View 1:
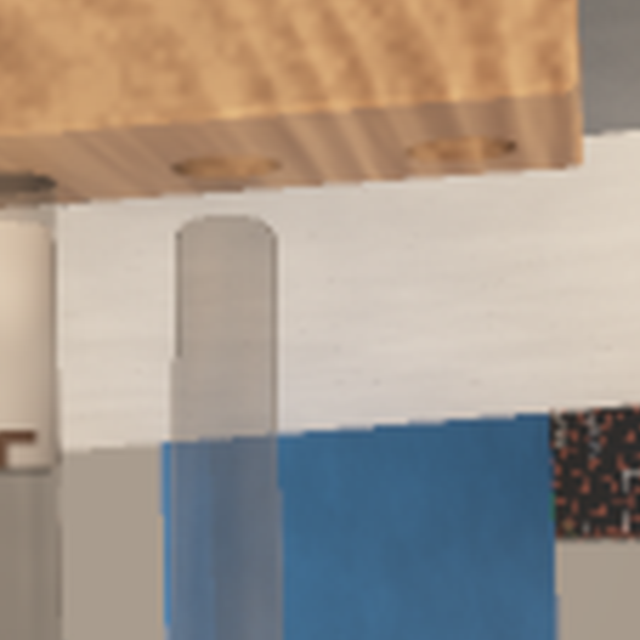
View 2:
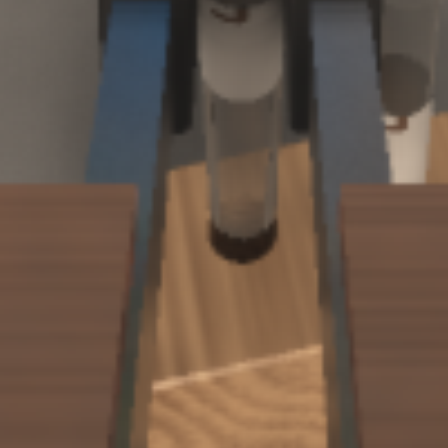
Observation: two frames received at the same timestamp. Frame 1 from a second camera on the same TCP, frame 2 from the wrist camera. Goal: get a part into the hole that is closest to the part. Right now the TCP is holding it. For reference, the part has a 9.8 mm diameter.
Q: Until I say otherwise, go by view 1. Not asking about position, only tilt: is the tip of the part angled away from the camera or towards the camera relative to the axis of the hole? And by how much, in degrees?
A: Away, 10 degrees

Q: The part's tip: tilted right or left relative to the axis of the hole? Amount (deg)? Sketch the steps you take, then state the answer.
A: Tip at x=226, y=231
30 mm back along its center line: x=225, y=538
If it were straight, that would be at x=235, y=543
The difference has a component of 8.9 px left
At about 10.68 px/mm, that's 8.9 / 10.68 = 0.8 mm
Its back end leans asin(0.8 / 30) = 2° that way, so its tip points right
So: Right, 2 degrees
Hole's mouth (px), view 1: x=226, y=167
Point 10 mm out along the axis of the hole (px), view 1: x=229, y=270
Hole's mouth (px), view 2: x=242, y=229
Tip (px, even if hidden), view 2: x=242, y=205
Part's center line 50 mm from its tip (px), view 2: x=241, y=51
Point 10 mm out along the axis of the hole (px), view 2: x=240, y=191
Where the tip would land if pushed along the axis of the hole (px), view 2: x=244, y=228
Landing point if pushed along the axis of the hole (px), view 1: x=224, y=167

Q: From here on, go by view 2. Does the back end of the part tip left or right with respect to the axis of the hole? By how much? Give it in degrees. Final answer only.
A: Right, 1 degree

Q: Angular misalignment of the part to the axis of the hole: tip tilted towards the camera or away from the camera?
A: Away

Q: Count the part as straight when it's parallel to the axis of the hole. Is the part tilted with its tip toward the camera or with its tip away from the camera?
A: It's tilted 10° with its tip away from the camera.
